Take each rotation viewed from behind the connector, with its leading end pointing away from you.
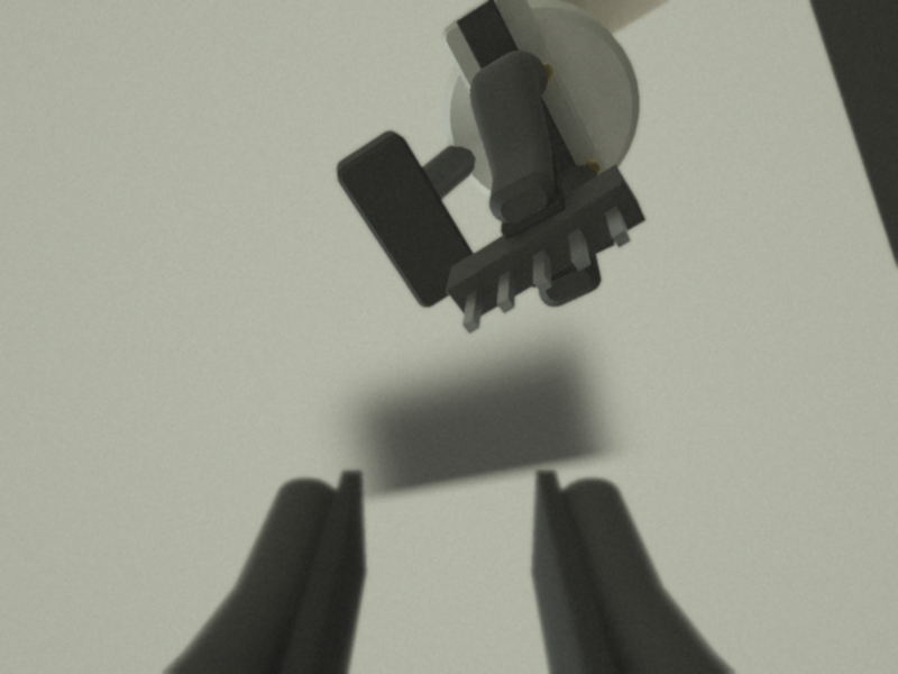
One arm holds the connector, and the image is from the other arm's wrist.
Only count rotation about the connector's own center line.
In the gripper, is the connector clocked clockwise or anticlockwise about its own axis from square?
clockwise
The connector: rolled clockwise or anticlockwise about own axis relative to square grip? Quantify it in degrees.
5° clockwise
